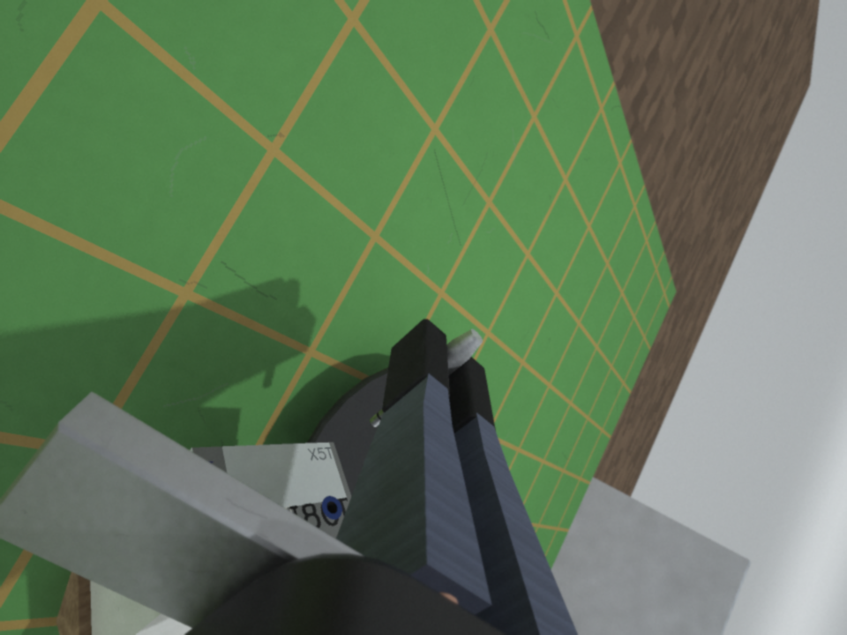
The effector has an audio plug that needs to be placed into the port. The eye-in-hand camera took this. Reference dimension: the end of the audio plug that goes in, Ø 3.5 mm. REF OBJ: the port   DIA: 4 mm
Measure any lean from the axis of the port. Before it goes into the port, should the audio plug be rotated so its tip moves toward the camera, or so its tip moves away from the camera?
It should be rotated so its tip moves away from the camera.
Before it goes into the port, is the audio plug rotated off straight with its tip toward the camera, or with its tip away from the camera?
It's rotated with its tip toward the camera.
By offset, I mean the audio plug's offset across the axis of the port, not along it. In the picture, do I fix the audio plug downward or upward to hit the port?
Fix it downward in the picture.
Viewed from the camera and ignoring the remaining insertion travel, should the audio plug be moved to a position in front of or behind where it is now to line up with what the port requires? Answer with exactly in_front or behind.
in_front
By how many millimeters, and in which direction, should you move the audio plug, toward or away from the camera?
25.4 mm toward the camera
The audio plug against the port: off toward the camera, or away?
away
